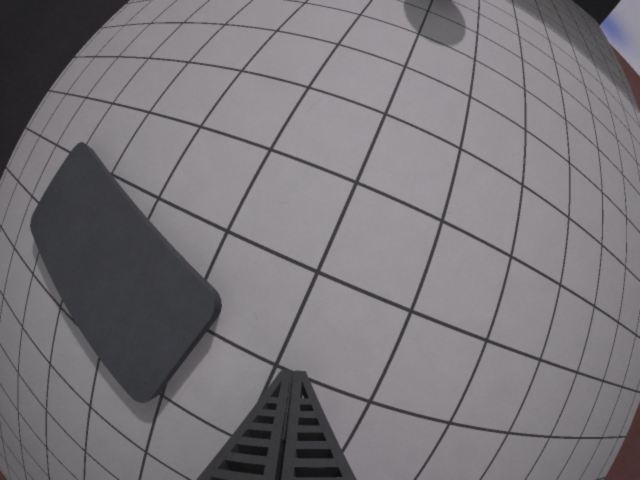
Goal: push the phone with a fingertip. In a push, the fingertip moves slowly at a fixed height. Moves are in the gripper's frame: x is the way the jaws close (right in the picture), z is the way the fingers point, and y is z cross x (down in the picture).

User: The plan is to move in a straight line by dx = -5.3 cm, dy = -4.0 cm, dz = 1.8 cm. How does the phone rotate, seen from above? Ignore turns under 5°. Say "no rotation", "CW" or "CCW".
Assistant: CCW
